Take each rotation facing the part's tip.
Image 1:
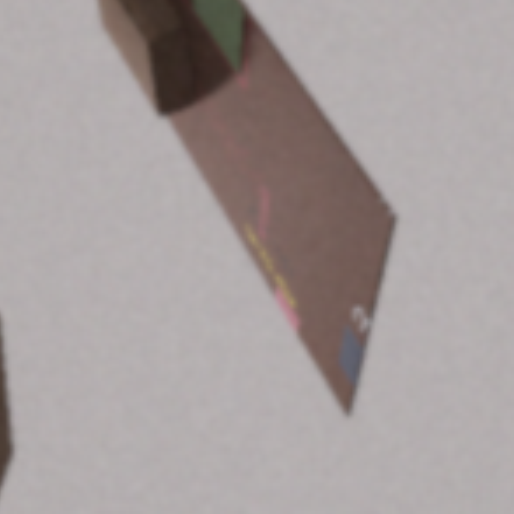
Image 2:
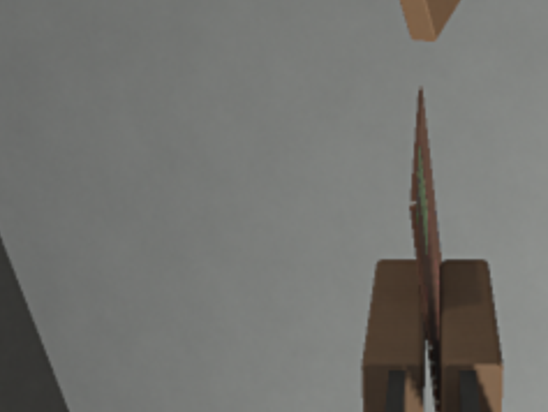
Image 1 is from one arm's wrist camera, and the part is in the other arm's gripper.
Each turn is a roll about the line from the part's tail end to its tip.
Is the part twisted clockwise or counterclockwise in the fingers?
clockwise

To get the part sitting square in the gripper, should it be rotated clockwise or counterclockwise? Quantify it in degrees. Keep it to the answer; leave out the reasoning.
6.1 degrees counterclockwise
